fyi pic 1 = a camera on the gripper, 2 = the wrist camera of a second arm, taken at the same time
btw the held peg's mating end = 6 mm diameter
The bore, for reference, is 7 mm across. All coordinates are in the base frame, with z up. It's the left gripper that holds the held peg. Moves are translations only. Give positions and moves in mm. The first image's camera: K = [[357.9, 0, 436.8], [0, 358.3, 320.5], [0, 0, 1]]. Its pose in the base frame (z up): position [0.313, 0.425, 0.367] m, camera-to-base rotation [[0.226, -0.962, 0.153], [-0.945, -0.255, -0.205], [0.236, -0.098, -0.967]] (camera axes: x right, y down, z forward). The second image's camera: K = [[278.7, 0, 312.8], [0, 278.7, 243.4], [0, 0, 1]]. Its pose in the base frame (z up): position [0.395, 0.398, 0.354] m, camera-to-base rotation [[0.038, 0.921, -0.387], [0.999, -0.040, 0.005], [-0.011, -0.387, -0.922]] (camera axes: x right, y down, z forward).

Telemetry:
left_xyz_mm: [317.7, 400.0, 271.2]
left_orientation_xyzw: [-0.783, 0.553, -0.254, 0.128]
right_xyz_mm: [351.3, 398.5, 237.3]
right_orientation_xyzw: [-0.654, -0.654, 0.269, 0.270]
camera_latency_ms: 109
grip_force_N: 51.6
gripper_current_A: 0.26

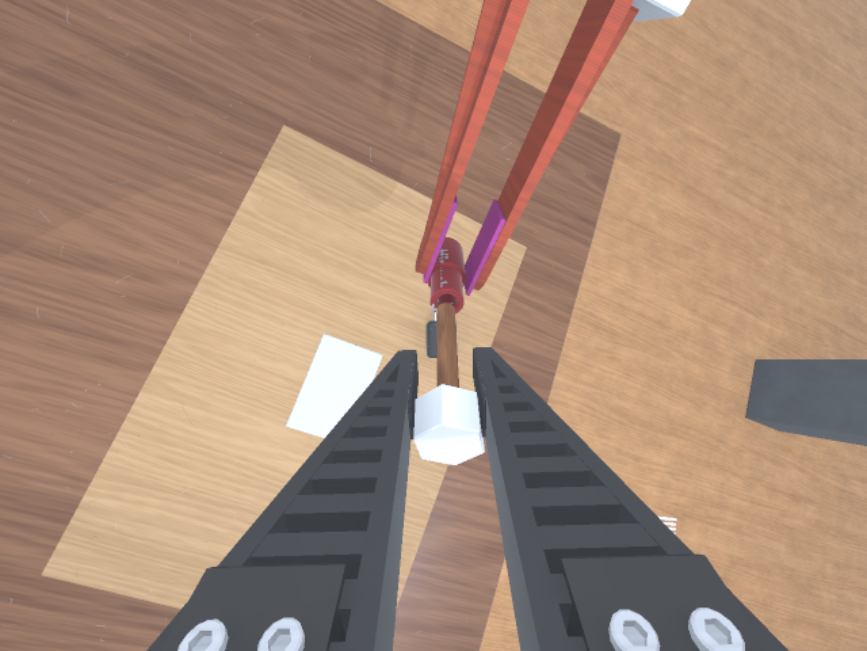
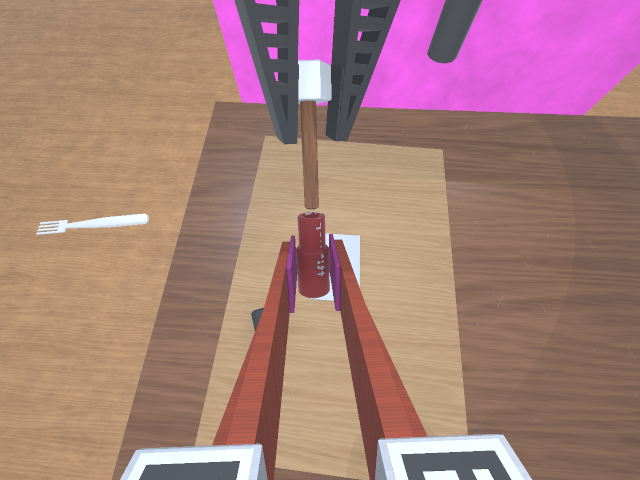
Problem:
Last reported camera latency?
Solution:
109 ms
